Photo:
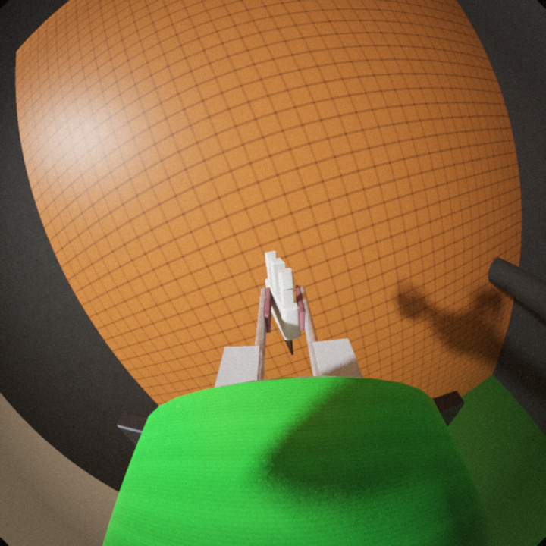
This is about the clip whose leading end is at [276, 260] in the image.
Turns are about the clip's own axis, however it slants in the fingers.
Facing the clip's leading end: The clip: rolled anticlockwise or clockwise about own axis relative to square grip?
anticlockwise

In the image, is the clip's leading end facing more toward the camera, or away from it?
toward
